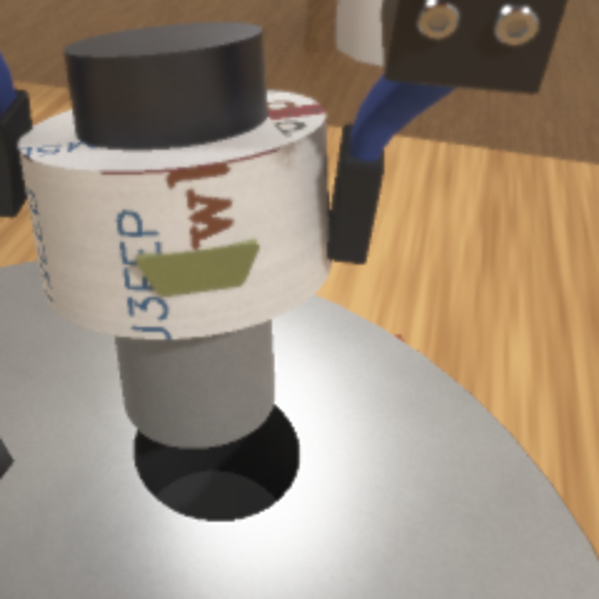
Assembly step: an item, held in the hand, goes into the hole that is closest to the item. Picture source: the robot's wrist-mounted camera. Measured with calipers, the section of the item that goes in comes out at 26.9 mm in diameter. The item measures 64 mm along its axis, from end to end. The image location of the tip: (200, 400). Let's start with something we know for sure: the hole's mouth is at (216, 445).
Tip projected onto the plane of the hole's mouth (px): (200, 436)

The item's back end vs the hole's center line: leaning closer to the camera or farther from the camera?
Farther

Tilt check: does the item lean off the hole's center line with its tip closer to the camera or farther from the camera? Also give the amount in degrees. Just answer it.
Closer, 12°
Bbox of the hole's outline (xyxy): [133, 383, 300, 522]

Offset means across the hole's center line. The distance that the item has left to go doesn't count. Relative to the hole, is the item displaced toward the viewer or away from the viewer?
Away from the viewer

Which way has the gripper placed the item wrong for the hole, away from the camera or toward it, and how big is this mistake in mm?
Away from the camera, 2.1 mm.
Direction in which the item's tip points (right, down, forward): [0.10, 0.94, 0.31]
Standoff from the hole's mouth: 9.4 mm
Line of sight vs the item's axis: 55°
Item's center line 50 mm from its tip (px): (172, 128)
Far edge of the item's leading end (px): (202, 360)
